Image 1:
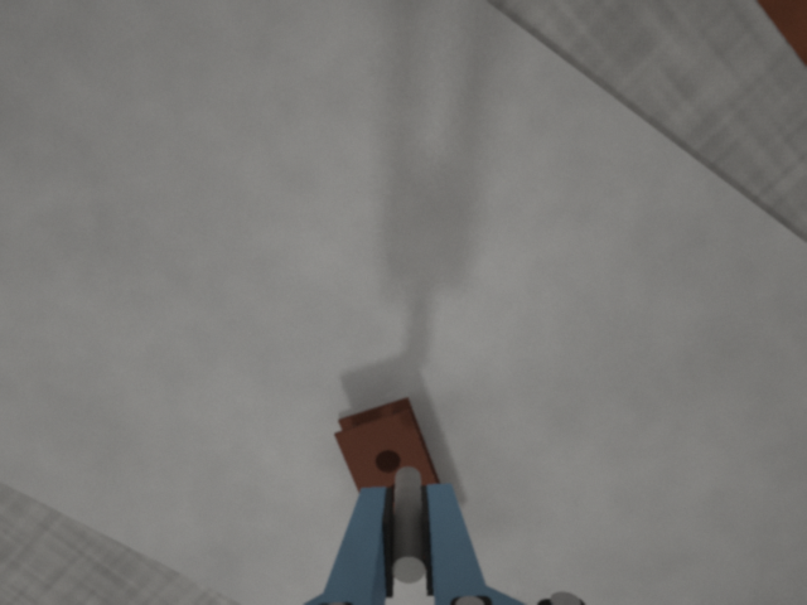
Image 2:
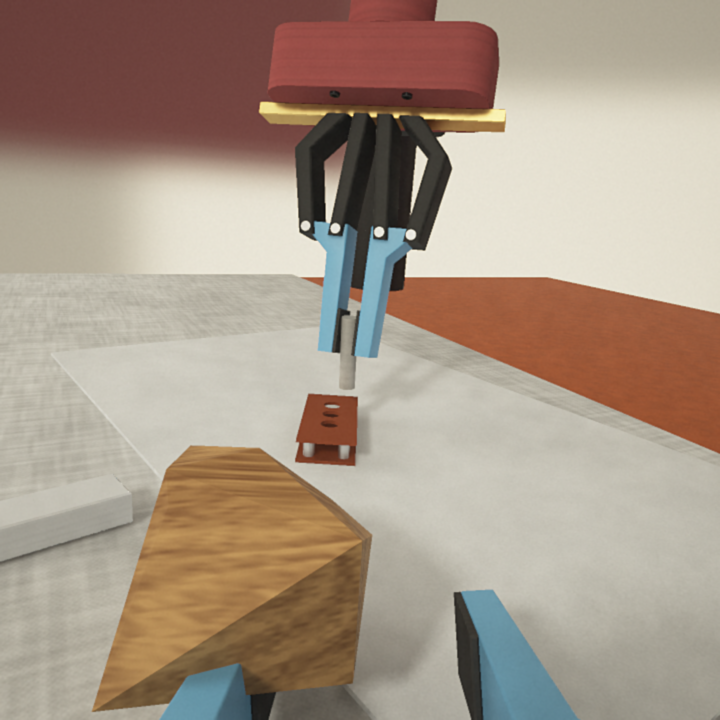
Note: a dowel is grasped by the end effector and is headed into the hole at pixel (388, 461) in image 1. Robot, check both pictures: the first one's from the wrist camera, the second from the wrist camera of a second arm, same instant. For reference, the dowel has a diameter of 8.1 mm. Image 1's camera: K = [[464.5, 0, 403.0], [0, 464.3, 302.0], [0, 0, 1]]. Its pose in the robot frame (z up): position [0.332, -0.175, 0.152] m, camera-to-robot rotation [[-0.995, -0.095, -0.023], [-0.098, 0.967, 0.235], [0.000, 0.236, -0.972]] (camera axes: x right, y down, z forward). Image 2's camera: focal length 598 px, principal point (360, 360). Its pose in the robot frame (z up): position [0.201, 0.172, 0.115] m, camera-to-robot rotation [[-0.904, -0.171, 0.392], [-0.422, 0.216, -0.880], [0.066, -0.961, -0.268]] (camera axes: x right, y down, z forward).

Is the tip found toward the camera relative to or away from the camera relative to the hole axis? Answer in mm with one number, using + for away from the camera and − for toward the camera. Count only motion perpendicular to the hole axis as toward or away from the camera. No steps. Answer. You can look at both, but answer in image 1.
-1.0
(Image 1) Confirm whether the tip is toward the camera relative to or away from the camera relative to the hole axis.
Toward
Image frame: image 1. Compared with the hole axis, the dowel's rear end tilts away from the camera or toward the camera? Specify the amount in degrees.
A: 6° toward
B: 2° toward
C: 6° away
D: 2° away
D
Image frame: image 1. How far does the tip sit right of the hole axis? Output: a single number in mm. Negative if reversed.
6.7
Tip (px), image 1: (408, 477)
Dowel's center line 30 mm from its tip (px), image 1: (408, 551)
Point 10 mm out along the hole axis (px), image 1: (387, 479)
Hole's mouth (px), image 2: (332, 404)
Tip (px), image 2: (346, 387)
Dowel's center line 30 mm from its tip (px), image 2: (349, 329)
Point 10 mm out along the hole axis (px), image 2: (333, 386)
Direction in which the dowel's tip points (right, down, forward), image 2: [-0.05, 0.95, 0.29]
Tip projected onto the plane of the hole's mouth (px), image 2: (345, 406)
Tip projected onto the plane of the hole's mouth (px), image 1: (407, 459)
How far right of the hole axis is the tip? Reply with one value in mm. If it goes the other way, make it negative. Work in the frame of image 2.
6.6
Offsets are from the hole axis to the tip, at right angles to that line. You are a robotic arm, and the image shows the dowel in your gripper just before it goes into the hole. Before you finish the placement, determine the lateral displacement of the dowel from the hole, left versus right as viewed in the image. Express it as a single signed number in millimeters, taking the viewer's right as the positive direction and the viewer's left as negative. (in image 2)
+6.6 mm
